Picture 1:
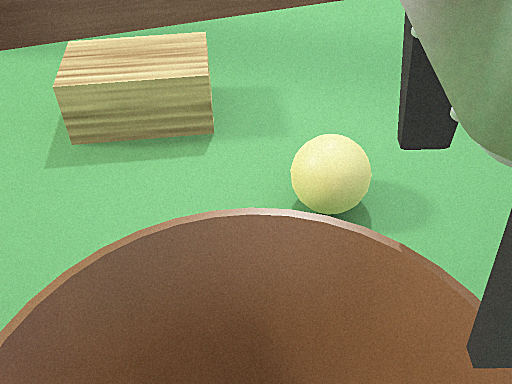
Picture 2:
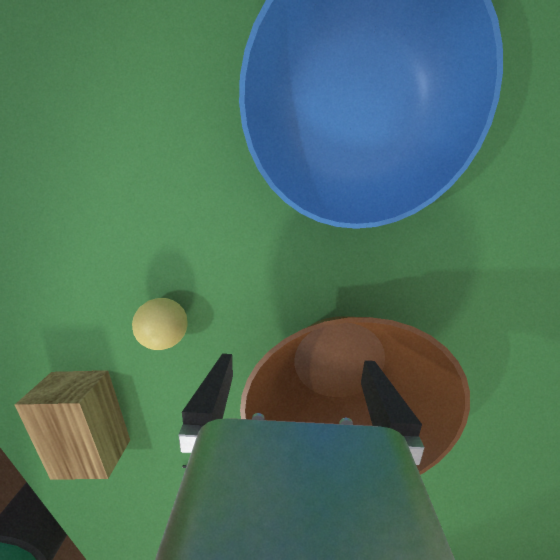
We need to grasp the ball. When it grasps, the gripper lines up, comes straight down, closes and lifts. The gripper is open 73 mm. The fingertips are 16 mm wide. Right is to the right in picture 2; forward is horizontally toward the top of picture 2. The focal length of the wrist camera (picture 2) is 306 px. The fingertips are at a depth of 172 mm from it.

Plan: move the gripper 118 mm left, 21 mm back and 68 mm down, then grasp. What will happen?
It's held firmly, and lifts cleanly.

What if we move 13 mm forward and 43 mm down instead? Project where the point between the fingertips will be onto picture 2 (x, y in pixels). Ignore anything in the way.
(296, 312)

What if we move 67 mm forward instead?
(300, 254)
